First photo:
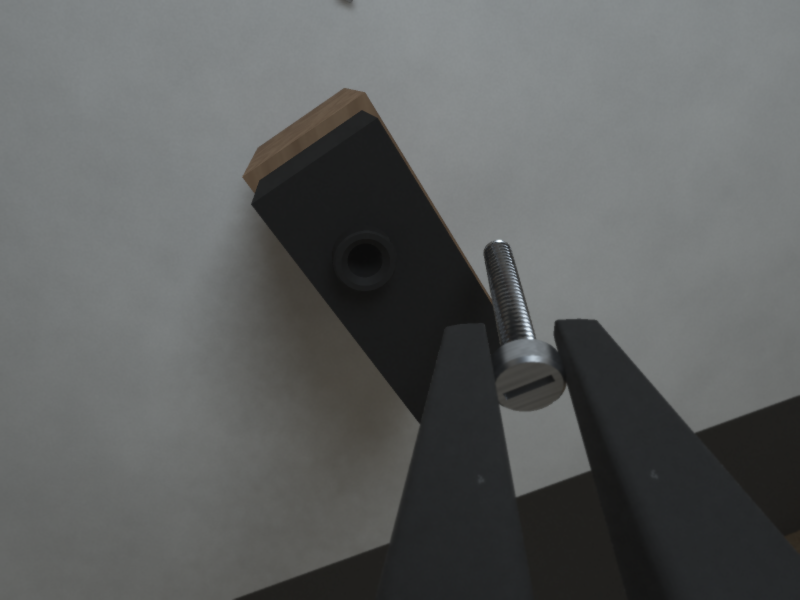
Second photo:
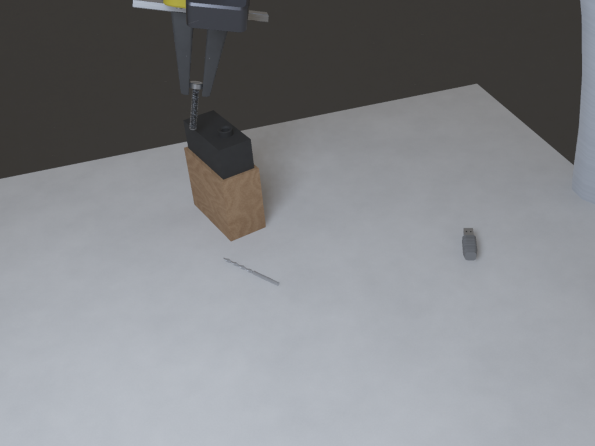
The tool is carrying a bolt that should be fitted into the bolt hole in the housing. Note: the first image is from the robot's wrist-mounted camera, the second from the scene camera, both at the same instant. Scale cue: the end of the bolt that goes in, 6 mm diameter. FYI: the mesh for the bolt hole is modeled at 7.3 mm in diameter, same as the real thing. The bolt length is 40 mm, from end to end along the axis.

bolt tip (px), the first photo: (497, 251)
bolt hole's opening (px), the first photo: (365, 262)
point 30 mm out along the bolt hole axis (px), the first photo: (388, 320)
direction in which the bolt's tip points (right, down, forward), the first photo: [0.03, -0.58, 0.82]
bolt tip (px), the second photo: (192, 128)
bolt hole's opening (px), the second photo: (225, 128)
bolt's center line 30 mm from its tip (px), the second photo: (195, 94)
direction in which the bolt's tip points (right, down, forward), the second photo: [-0.12, 0.92, 0.37]
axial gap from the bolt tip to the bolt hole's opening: 2.8 mm
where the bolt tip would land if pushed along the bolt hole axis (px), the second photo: (193, 131)
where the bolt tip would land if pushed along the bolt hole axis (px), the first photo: (492, 247)

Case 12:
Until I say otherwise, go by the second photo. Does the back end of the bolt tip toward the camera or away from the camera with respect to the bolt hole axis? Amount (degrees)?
away, 12°

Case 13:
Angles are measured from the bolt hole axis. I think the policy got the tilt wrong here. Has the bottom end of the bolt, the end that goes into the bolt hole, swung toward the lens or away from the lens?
toward

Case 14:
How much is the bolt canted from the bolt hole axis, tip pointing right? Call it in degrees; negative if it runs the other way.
-13

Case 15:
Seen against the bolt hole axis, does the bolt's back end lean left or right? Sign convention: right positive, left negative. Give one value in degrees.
13
